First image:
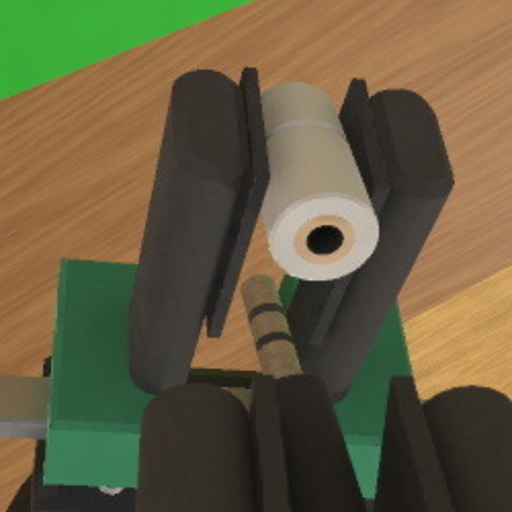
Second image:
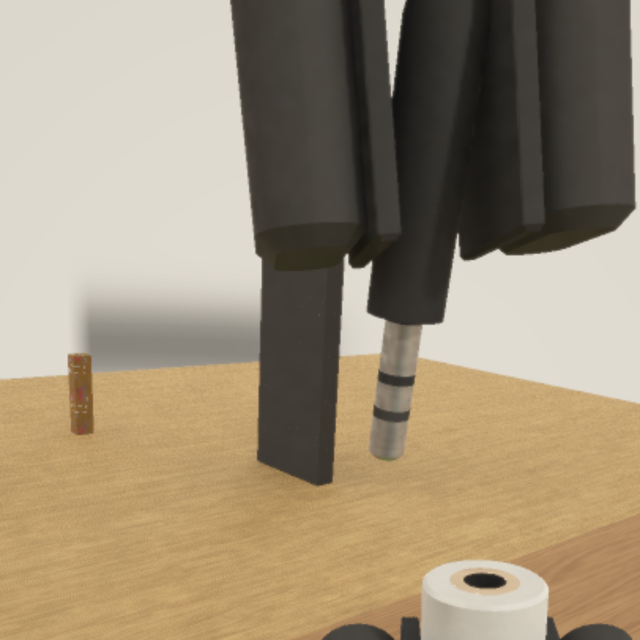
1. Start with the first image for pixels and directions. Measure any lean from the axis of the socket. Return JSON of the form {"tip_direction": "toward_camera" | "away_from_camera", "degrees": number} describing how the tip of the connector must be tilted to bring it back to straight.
{"tip_direction": "away_from_camera", "degrees": 10}
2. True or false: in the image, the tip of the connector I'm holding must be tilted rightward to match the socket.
True
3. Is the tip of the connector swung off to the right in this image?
No.
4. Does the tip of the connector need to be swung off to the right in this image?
Yes.
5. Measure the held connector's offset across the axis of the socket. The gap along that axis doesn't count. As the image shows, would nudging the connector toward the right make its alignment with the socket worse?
No
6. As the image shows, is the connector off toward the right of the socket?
No
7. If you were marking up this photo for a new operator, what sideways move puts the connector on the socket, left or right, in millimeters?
Right, 8 mm
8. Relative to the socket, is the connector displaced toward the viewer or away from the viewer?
Toward the viewer
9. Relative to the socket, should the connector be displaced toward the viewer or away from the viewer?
Away from the viewer
